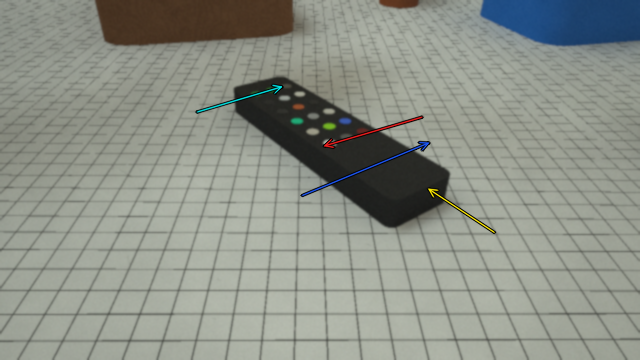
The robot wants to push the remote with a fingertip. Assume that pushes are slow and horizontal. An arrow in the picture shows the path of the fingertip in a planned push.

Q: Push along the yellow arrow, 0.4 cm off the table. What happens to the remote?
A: It slides along with almost no turn.
